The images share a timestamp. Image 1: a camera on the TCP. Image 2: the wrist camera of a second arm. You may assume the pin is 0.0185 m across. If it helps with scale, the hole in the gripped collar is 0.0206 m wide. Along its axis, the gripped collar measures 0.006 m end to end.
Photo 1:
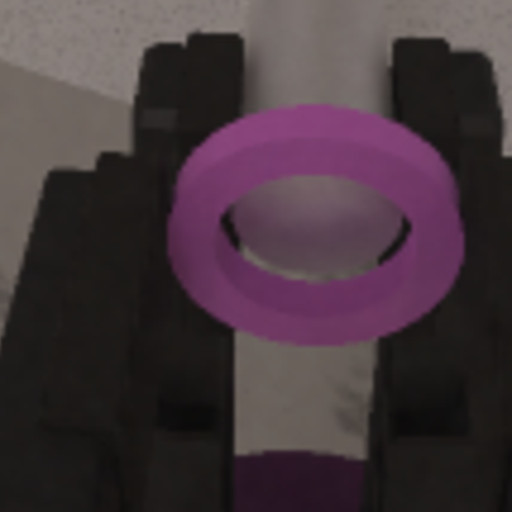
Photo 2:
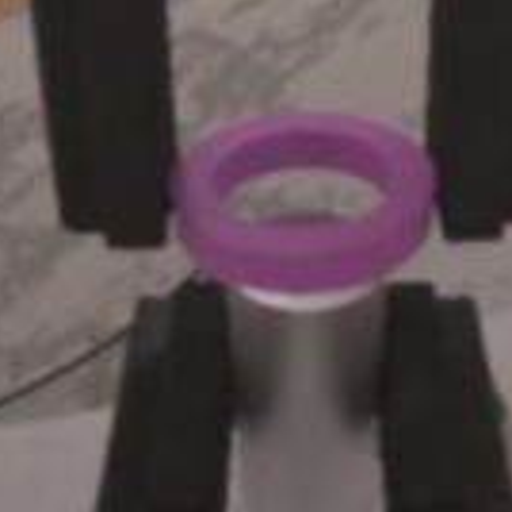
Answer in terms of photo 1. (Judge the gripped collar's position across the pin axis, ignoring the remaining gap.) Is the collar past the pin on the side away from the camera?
No
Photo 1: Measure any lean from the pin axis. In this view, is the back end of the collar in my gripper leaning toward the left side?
Yes
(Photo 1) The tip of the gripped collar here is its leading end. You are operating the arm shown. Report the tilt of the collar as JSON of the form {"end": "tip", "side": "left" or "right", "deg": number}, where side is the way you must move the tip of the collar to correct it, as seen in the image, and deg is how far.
{"end": "tip", "side": "left", "deg": 2}
